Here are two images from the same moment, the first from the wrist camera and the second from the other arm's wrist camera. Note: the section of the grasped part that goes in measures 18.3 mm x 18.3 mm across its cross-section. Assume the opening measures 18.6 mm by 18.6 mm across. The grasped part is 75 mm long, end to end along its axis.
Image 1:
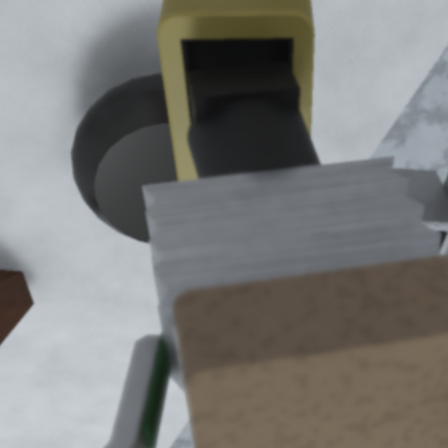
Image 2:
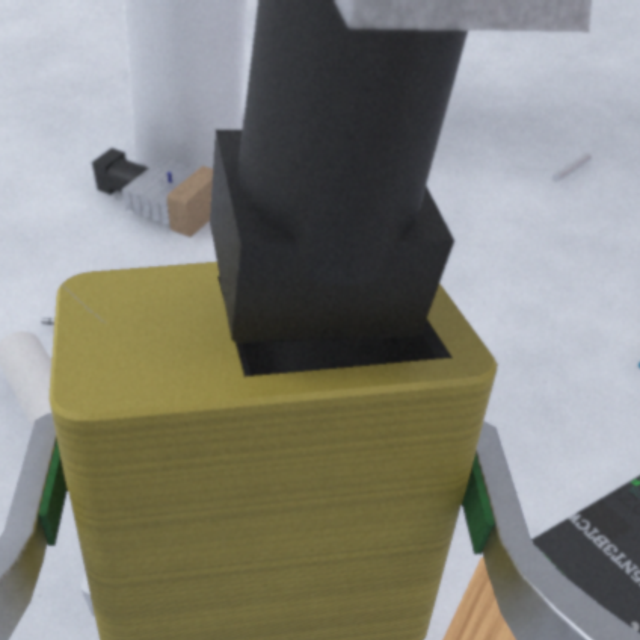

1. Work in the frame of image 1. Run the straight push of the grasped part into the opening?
Not yet. Swing the grasped part's back end 10° left and 5° away from the camera, pivoting on its leading end. Move the grasped part 2.0 mm toward the camera. Then slide it straight in.
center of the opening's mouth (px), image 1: [239, 92]
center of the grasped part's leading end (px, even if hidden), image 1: [239, 113]
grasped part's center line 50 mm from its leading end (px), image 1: [296, 280]
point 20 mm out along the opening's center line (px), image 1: [237, 153]
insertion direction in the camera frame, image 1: [-0.01, -0.79, 0.61]
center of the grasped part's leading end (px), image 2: [307, 282]
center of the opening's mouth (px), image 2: [325, 313]
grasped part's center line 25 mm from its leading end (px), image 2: [359, 15]
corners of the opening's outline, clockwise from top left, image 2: [225, 279], [385, 266], [441, 353], [252, 371]
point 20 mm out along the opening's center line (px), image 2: [341, 112]
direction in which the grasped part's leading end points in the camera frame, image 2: [-0.06, 0.62, 0.78]
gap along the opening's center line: 3.8 mm
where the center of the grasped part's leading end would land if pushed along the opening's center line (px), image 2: [305, 314]
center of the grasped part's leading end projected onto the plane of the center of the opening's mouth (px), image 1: [239, 102]
